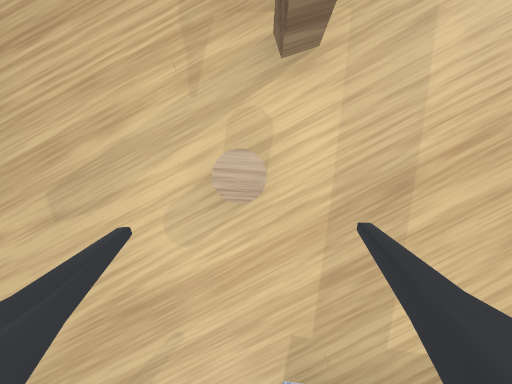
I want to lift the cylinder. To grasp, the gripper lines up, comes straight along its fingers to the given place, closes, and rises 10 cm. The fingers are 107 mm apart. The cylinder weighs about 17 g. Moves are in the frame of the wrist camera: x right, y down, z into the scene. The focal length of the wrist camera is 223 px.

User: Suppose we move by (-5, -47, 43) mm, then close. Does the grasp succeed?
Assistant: No

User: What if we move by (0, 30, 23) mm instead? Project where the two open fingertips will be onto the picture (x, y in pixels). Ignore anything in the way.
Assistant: (153, 276) and (339, 273)

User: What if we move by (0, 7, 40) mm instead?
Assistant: (165, 231) and (329, 227)

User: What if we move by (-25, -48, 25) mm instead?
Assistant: (113, 142) and (294, 136)
